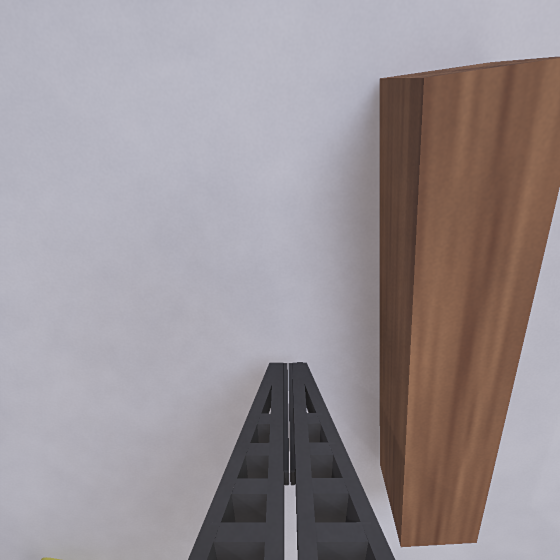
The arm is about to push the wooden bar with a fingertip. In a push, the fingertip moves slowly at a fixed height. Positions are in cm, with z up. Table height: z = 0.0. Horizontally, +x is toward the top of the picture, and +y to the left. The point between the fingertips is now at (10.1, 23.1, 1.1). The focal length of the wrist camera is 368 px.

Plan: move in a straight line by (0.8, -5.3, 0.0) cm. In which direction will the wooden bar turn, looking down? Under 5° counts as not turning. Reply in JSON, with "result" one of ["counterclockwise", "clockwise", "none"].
{"result": "counterclockwise"}

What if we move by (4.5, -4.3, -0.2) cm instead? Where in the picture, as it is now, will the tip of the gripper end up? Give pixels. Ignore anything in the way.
(458, 229)
